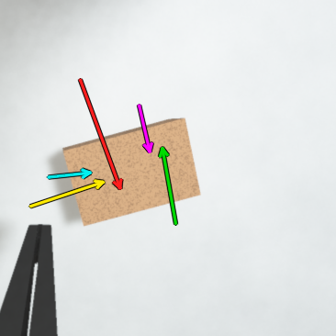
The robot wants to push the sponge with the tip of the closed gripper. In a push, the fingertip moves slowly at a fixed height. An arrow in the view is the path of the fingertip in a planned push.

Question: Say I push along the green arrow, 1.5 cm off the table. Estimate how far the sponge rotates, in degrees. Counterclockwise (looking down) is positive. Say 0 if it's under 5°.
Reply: 36
